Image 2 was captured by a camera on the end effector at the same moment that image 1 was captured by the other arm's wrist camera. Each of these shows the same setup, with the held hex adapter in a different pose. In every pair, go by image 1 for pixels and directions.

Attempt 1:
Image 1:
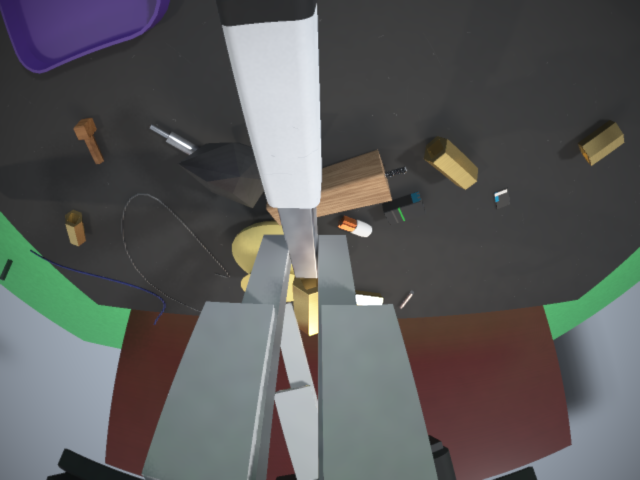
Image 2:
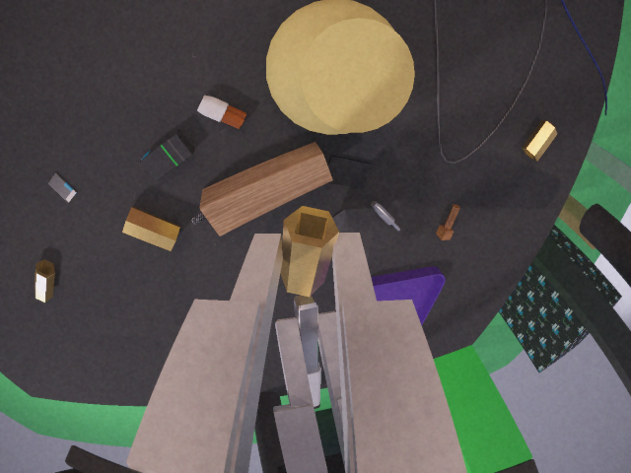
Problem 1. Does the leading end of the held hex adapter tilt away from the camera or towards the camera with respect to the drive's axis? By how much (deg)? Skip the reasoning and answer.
away, 20.4°
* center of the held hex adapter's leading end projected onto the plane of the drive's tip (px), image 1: [310, 268]
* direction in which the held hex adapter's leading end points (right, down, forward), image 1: [0.02, -0.75, -0.66]
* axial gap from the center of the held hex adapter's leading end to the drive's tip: 17.2 mm

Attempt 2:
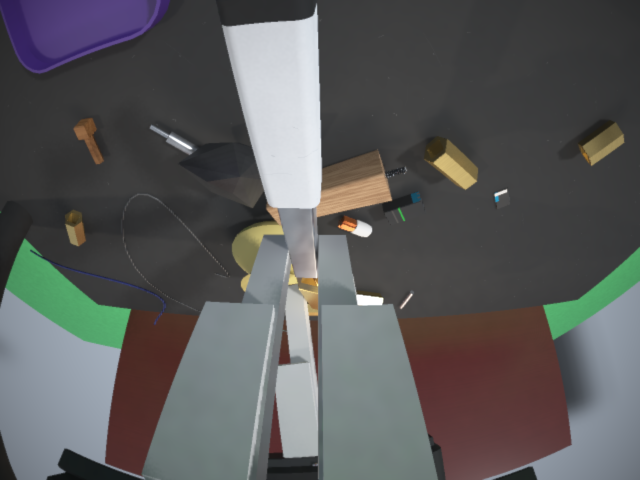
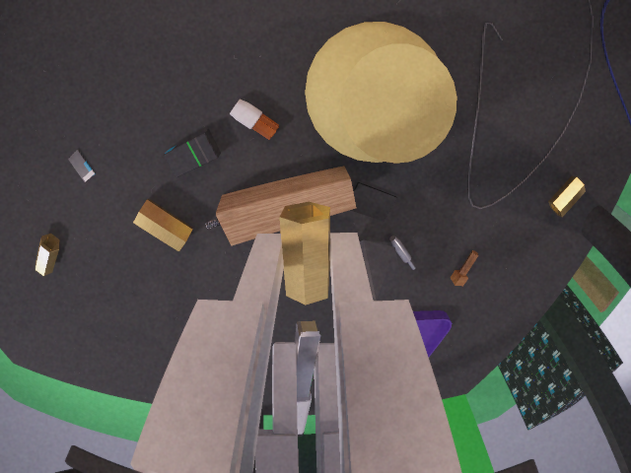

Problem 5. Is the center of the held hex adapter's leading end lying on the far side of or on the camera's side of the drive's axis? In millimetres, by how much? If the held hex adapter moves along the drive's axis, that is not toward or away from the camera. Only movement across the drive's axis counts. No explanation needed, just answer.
far side, 4.5 mm

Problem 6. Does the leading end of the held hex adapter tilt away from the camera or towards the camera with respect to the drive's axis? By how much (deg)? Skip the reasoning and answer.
away, 1.7°
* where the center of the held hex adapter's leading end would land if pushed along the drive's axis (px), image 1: [311, 260]
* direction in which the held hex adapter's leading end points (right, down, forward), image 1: [-0.16, -0.47, -0.87]
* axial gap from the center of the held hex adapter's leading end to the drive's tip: 23.3 mm

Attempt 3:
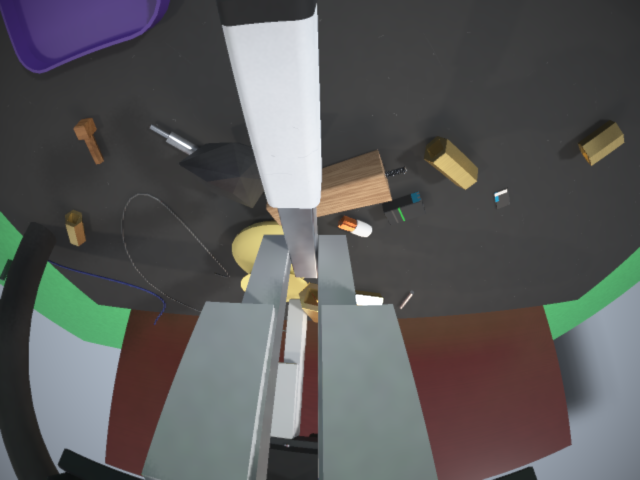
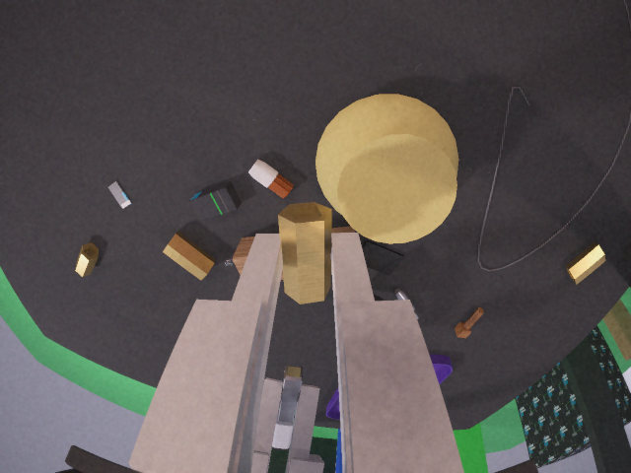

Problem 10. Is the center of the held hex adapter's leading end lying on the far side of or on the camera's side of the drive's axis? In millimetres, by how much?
far side, 5.0 mm

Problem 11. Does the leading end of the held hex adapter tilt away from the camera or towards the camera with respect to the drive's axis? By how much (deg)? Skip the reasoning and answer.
away, 2.6°
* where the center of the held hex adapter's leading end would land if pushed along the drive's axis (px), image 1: [308, 260]
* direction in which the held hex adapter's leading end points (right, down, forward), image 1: [-0.19, -0.48, -0.86]
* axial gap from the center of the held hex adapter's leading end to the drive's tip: 70.1 mm
